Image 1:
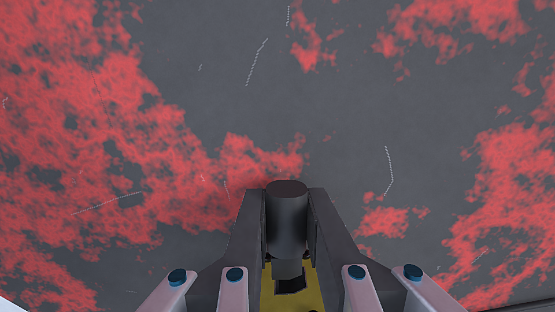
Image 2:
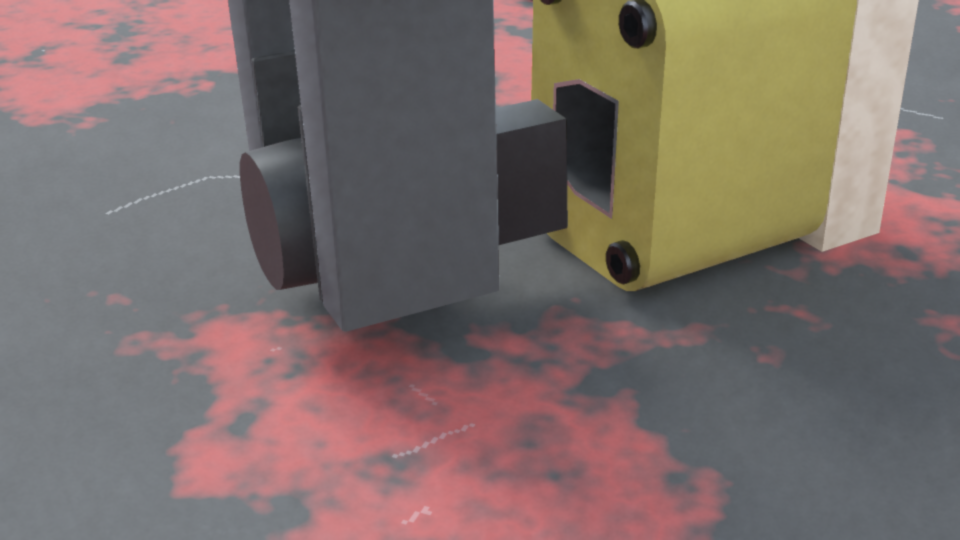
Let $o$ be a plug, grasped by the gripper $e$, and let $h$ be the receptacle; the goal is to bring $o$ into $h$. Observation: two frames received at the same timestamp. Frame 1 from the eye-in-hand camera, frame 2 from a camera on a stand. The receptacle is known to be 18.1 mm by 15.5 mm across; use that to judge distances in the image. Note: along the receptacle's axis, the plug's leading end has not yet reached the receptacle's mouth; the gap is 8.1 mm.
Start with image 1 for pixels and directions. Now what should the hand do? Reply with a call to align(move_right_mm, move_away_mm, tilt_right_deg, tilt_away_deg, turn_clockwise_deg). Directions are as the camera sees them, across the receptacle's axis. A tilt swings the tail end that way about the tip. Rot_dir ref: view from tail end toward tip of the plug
align(1.4, -0.1, -6, -1, 2)
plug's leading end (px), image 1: (286, 266)
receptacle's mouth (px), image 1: (290, 277)
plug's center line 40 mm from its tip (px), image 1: (286, 196)
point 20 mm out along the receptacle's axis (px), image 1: (286, 247)
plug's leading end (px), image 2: (544, 156)
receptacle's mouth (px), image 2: (583, 141)
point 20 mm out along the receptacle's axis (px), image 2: (472, 170)
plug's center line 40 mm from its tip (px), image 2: (292, 214)
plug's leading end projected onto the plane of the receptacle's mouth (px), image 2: (588, 145)
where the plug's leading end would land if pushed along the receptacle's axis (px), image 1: (287, 277)
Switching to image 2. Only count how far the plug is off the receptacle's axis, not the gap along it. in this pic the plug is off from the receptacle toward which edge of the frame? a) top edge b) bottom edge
b
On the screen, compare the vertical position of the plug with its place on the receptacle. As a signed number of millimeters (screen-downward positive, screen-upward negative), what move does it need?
-0.7 mm
